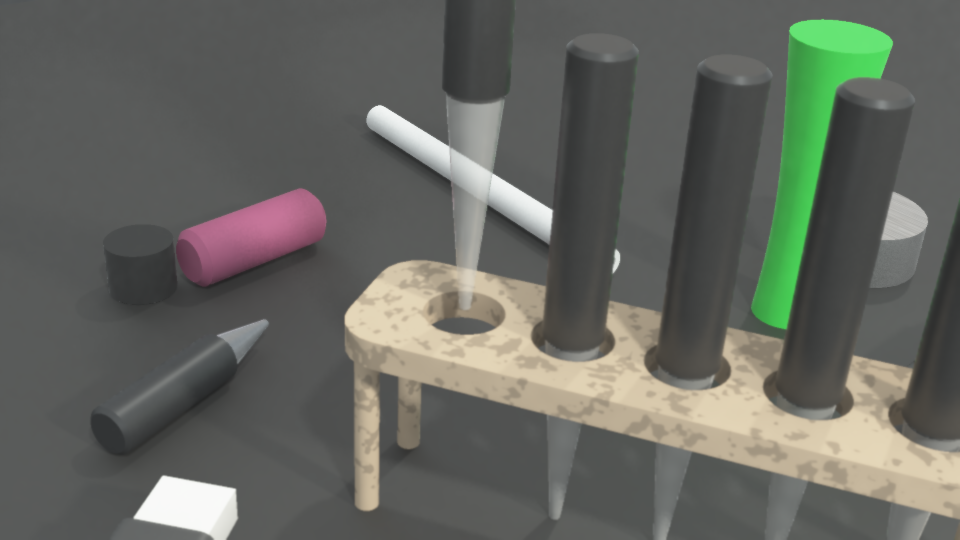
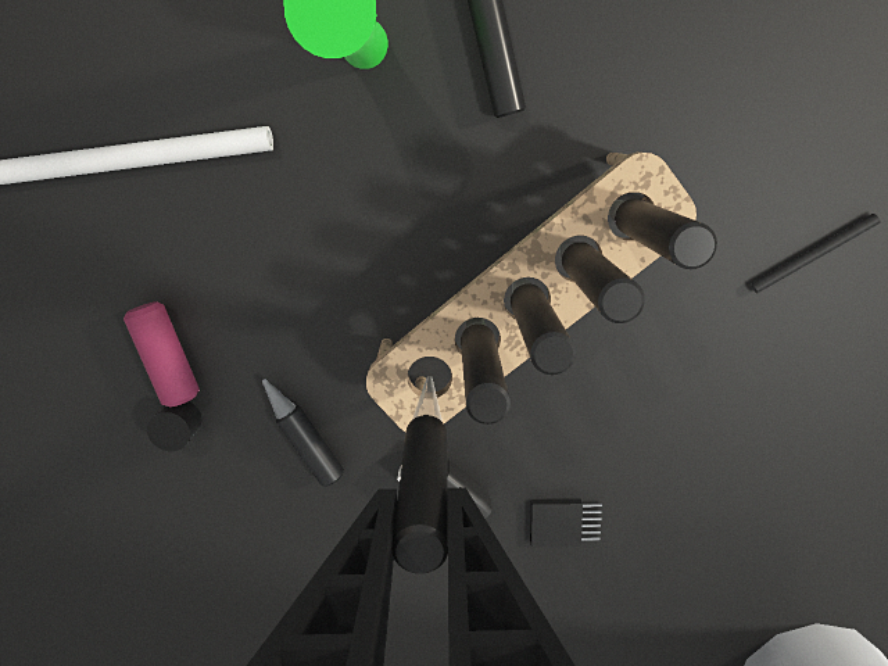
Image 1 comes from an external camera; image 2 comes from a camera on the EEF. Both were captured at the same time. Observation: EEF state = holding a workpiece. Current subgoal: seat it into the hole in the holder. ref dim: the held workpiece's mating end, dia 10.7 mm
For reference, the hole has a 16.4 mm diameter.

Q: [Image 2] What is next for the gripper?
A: It's lined up and straight, so slide it straight in.
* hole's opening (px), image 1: (464, 312)
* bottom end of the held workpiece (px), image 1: (464, 307)
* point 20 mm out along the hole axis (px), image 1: (468, 222)
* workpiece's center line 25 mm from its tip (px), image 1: (470, 192)
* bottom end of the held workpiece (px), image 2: (429, 378)
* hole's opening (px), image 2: (429, 377)
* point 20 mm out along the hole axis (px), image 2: (428, 399)
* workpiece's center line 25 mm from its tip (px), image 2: (427, 406)
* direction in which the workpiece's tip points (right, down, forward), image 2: [0.00, -0.29, 0.96]
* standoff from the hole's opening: 1.2 mm
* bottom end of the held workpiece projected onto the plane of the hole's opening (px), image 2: (429, 377)
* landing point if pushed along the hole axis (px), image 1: (464, 312)
